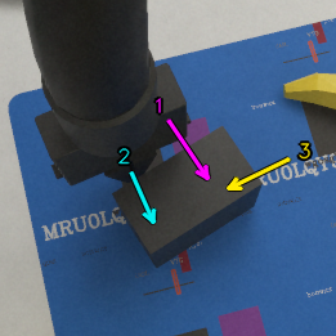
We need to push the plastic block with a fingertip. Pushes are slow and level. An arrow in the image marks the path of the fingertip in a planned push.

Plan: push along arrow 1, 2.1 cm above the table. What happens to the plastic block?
It slides, and turns clockwise by about 25° (seen from above).
